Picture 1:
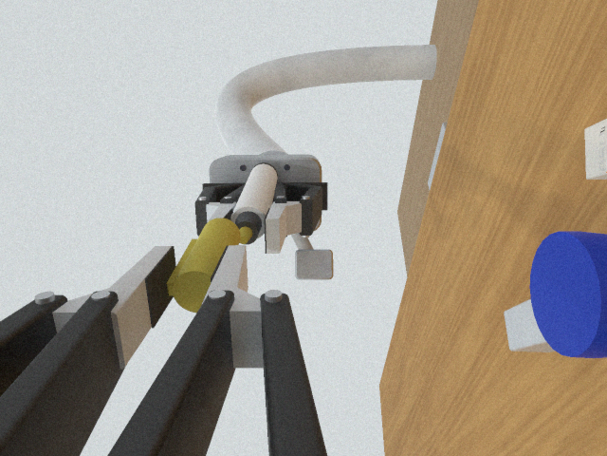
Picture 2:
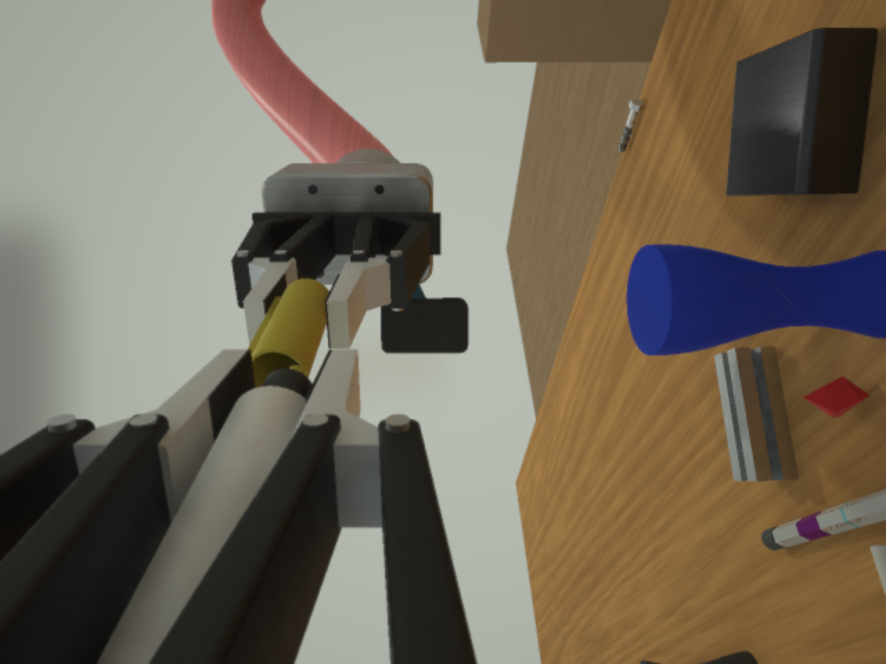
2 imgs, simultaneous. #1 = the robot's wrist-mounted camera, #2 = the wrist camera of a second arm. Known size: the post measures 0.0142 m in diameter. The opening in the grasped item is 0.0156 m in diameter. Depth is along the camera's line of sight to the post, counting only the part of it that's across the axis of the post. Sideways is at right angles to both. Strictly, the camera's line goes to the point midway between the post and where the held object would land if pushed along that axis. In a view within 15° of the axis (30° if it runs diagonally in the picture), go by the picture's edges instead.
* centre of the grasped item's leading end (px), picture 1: (221, 235)
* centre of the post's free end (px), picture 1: (243, 240)
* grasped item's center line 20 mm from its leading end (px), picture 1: (212, 255)
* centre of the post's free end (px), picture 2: (296, 371)
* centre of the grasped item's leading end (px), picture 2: (276, 375)
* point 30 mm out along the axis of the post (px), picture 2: (317, 321)
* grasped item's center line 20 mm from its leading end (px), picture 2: (291, 339)
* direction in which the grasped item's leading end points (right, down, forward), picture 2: [0.00, 0.49, -0.87]
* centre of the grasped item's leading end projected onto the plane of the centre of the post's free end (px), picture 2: (268, 392)
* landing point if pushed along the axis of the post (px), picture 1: (225, 227)
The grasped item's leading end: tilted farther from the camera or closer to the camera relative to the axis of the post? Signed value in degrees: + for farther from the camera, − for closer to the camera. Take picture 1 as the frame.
-2
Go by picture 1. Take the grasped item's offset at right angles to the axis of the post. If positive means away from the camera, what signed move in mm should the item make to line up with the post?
+2.9 mm
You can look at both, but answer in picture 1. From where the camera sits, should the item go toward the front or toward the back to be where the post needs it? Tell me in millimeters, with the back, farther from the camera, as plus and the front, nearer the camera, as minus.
+2.9 mm
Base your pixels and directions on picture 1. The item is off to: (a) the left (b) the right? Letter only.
a
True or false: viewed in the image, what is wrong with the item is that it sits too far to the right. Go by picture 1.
False
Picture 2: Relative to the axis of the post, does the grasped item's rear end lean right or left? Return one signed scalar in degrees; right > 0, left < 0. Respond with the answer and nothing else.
-1
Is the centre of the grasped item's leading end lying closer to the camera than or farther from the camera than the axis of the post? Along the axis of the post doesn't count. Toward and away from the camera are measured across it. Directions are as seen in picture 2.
farther
